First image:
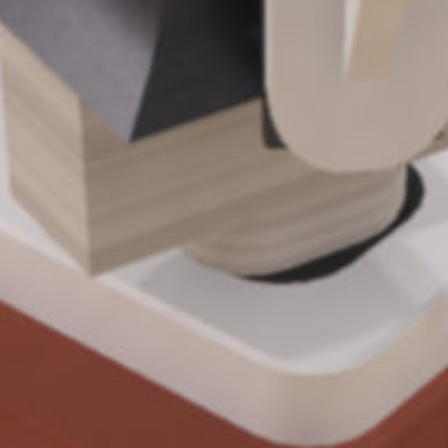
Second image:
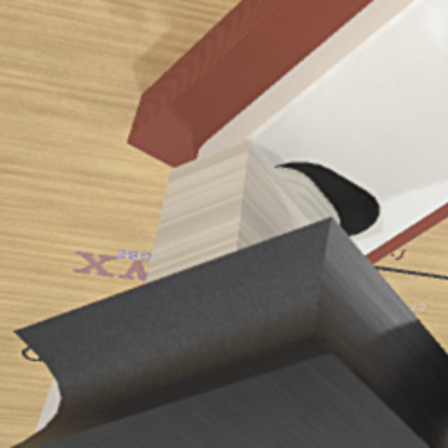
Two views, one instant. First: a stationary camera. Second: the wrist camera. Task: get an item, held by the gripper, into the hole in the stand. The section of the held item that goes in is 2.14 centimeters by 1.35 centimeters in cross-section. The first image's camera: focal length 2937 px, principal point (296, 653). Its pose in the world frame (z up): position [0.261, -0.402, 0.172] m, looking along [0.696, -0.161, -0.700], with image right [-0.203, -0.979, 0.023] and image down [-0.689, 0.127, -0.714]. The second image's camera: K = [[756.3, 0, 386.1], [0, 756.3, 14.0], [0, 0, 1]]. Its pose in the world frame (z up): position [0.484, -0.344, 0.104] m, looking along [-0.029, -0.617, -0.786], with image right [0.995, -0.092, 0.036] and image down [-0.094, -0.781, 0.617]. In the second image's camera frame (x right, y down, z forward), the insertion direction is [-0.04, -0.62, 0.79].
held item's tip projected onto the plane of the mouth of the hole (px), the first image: (285, 242)
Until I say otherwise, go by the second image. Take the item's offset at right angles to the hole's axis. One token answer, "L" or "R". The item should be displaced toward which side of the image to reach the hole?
R
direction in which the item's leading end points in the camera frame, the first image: [0.00, 0.73, 0.69]
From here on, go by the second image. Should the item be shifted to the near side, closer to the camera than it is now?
No
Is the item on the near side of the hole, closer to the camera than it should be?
Yes
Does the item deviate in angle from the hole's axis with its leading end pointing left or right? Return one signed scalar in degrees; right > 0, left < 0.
-1
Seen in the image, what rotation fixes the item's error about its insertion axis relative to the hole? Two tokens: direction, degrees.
anticlockwise 20
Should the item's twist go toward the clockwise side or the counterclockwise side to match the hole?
counterclockwise
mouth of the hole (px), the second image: (318, 201)
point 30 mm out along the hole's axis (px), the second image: (311, 372)
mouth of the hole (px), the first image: (307, 208)
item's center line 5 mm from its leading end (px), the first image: (285, 166)
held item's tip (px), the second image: (289, 206)
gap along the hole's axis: 3 mm
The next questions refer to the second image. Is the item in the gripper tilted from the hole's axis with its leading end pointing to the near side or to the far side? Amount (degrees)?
far side, 1°
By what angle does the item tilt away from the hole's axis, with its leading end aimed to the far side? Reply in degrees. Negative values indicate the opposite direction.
+1
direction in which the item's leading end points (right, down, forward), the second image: [-0.06, -0.60, 0.80]
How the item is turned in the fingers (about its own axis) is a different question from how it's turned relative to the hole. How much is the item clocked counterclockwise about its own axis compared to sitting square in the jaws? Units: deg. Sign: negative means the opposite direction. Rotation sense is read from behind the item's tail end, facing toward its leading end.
+24
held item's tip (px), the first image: (286, 216)
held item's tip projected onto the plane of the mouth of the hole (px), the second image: (290, 193)
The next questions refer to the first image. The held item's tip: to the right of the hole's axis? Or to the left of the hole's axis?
left
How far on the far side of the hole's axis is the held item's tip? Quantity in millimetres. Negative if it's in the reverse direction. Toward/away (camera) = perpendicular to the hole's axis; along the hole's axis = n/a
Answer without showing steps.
-5
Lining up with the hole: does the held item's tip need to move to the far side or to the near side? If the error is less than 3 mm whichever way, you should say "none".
far side
